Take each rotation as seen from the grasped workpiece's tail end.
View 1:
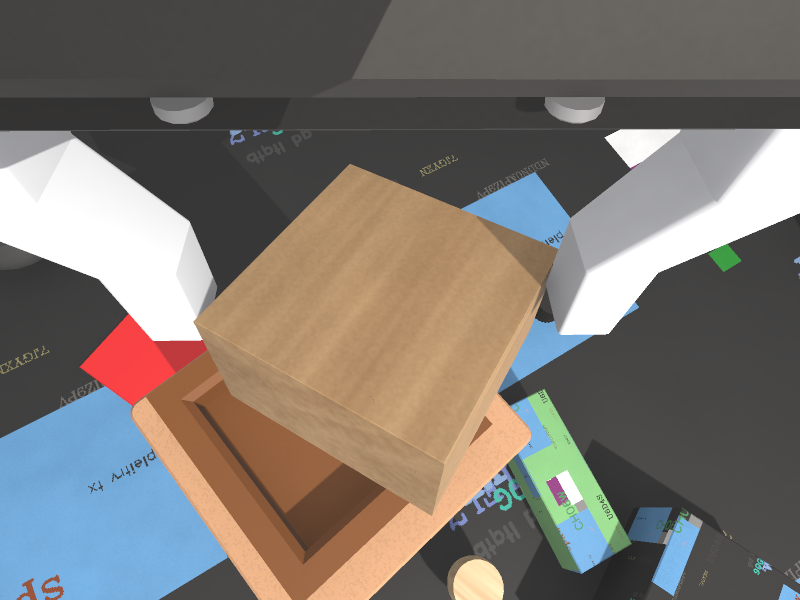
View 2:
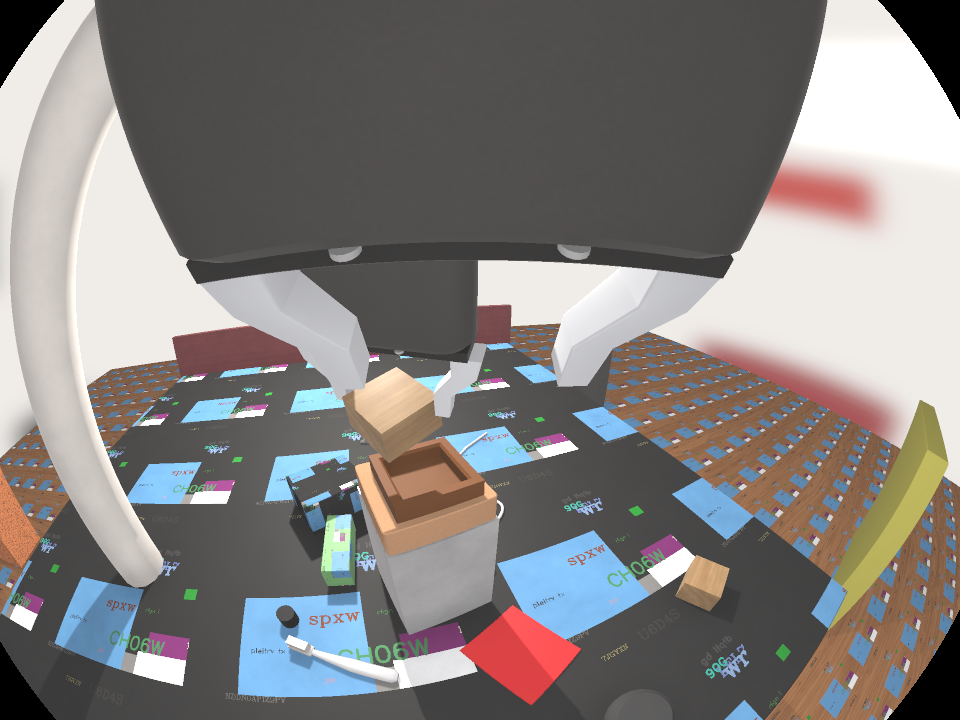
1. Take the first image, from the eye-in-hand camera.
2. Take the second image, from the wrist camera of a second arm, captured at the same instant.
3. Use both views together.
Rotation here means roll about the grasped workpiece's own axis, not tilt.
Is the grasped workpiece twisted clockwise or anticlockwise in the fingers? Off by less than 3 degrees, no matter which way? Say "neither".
clockwise
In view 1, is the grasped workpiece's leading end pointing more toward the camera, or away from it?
away
